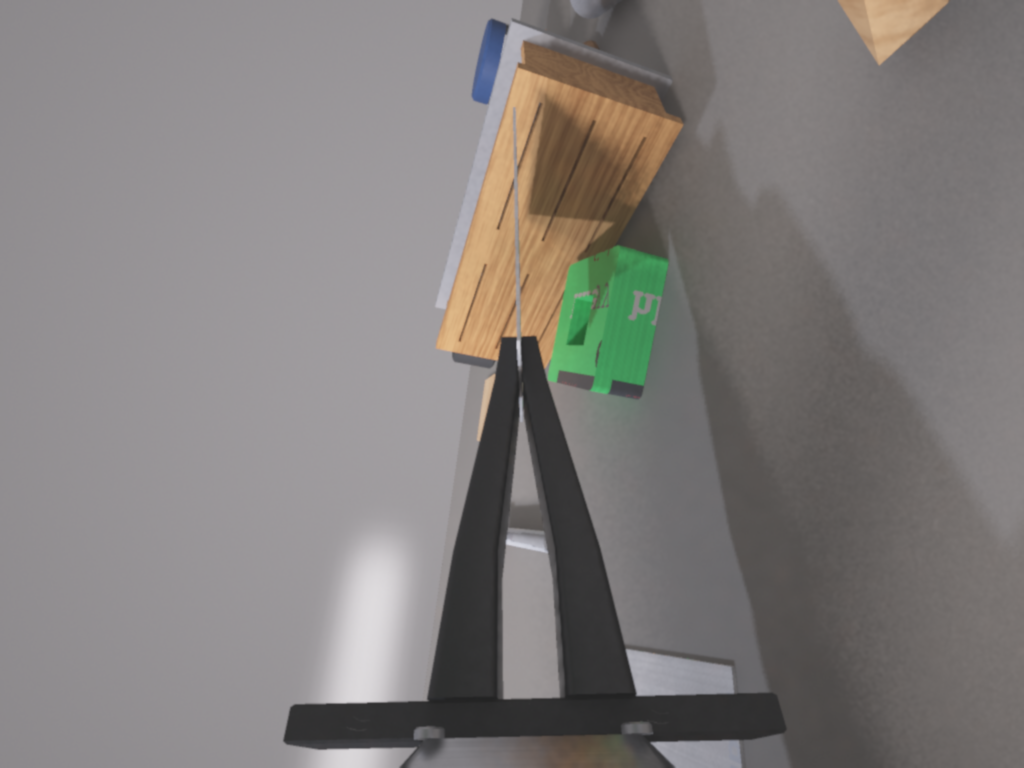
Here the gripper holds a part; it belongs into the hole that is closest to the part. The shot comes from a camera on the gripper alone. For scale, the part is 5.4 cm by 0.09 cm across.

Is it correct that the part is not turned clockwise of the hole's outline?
Yes
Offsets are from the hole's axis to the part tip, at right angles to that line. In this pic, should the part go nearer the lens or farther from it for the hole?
Farther
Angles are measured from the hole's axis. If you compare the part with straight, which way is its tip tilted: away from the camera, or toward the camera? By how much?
Toward the camera, 12 degrees
